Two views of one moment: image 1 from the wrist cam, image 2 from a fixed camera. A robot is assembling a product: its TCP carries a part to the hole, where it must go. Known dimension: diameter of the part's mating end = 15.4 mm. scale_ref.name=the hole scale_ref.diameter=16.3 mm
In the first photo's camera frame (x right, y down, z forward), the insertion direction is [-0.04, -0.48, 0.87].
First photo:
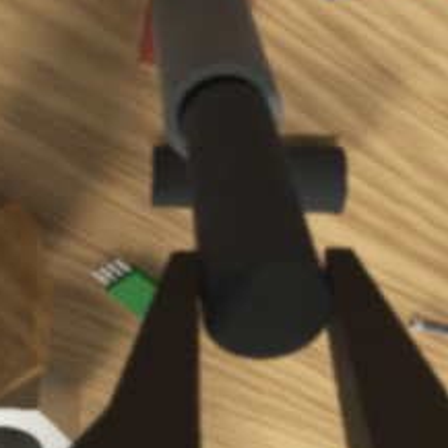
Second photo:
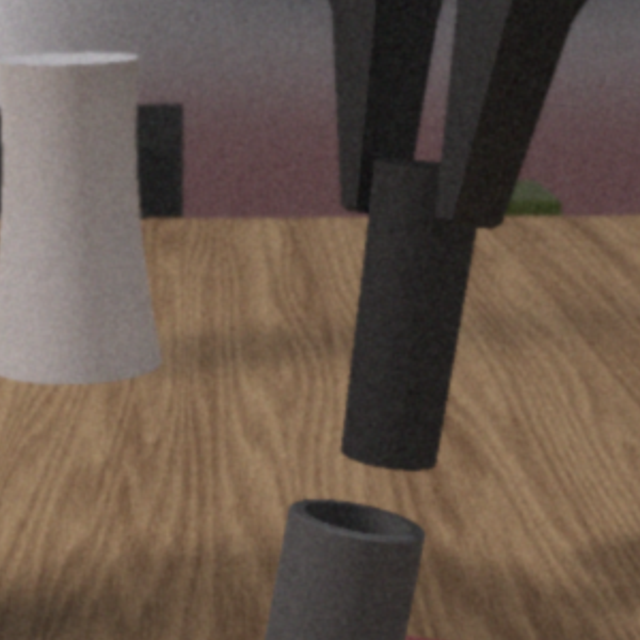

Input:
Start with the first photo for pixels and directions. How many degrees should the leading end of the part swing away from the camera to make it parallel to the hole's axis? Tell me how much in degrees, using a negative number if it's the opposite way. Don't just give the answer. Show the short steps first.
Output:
If it were straight, the part would be seen about 29° from end-on
It's seen about 32° from end-on
Its rear end leans 32 - 29 = 3° farther from the camera, so its leading end points closer to the camera
So: +3
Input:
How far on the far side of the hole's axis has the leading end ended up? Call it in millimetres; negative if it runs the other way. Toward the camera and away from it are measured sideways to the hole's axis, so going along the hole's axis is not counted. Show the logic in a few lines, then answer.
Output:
The first photo: leading end at [228, 122], hole at [222, 116]
The second photo: leading end at [388, 457], hole at [357, 518]
Let g be the gap along the axis, d the offset away from the first photo's camera, and s the offset to the right in the first photo
s ≈ 0.7 mm
In the first photo it looks 1.1 mm out along the axis: 0.48 g + 0.88 d = 1.1
In the second photo it looks 10.1 mm out along the axis: 0.97 g - 0.2 d - 0.14 s = 10.1
Solving: g = 9.7 mm, d = -4.0 mm
So: -4.0
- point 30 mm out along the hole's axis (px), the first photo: [243, 211]
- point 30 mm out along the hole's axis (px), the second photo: [393, 327]
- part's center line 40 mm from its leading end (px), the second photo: [425, 199]
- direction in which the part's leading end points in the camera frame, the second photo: [-0.09, 0.97, 0.21]
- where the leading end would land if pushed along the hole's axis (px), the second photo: [376, 517]
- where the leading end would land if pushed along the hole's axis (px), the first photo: [222, 95]
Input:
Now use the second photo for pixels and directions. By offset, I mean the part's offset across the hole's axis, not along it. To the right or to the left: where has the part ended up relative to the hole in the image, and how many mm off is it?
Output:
To the right, 2.8 mm
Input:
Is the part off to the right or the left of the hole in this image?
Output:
The right
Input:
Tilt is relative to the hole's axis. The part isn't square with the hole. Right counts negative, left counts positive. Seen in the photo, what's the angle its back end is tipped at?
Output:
2°
